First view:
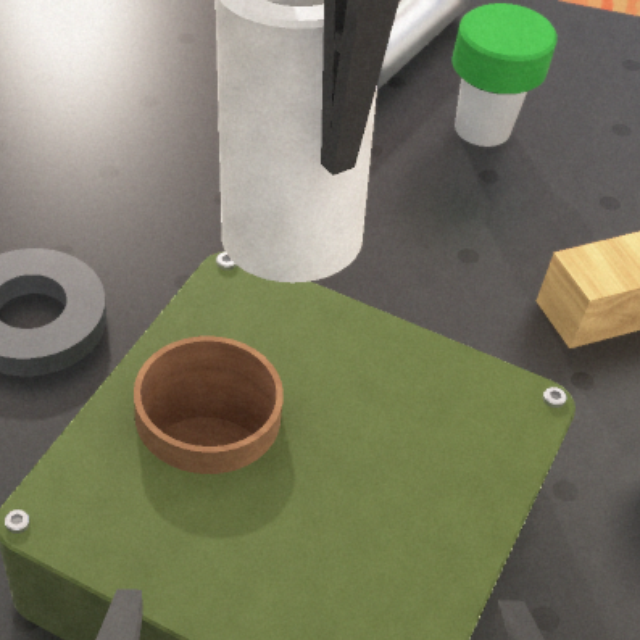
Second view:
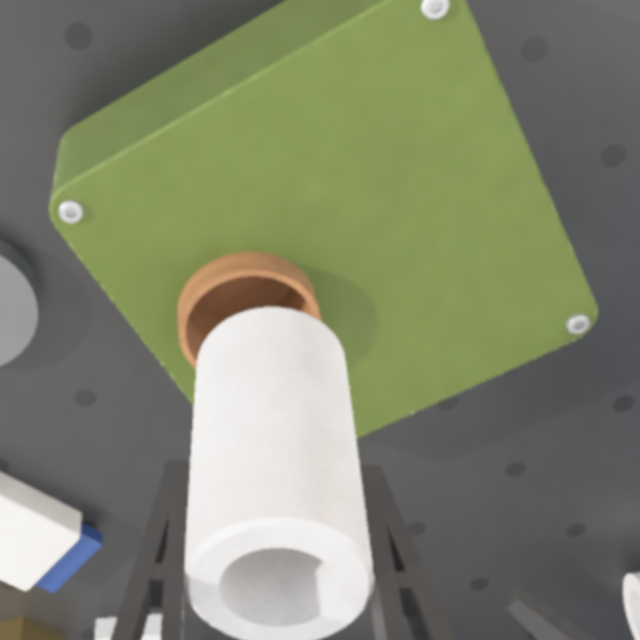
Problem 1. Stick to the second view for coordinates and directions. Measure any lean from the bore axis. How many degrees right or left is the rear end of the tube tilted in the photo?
4.9° left.
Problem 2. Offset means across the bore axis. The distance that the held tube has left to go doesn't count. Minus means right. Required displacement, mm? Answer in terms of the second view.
2.9 mm
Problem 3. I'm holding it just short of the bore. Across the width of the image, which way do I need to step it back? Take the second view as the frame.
To the left.
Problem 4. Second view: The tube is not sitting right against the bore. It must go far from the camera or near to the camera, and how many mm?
Far from the camera, by 17.2 mm.
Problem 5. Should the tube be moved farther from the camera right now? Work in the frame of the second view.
Yes
